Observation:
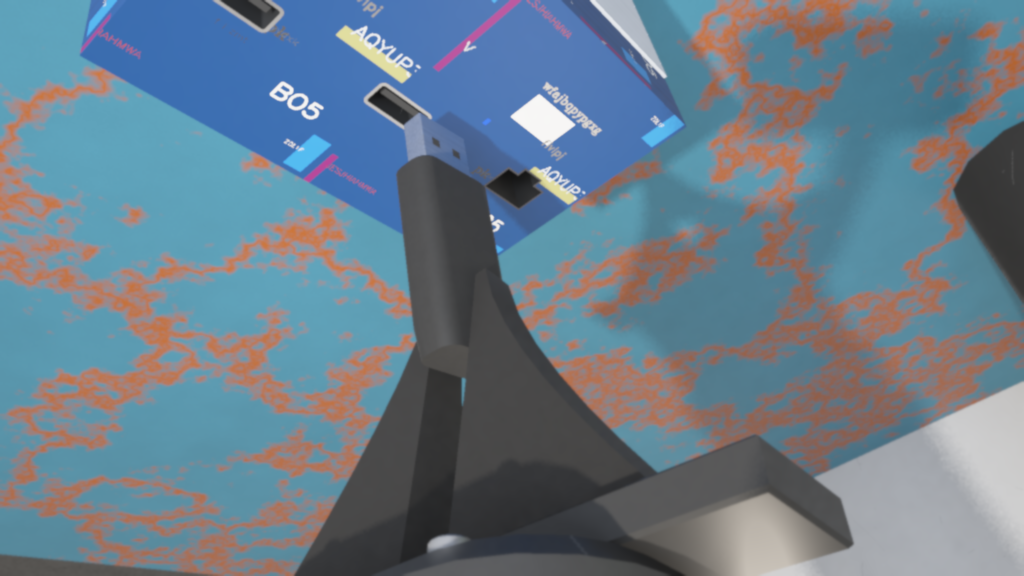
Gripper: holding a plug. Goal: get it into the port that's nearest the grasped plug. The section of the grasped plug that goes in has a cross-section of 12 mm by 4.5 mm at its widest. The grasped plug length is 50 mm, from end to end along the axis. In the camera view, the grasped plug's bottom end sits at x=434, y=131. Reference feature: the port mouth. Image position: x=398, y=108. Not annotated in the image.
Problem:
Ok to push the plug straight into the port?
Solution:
Not yet. Swing the plug's rear end 5 deg closer to the camera, pivoting on its tip. Shift the plug 6.1 mm left and 1.1 mm farther from the camera. Then slide it straight in.
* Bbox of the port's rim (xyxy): [366, 84, 429, 131]
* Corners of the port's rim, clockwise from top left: x=366, y=100, x=383, y=84, x=429, y=117, x=412, y=131
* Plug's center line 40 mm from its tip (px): x=461, y=312
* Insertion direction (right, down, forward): [-0.18, -0.79, 0.58]
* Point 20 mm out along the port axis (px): x=409, y=181
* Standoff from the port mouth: 9.3 mm
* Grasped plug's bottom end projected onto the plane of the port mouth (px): x=428, y=99
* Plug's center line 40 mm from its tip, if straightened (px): x=465, y=300
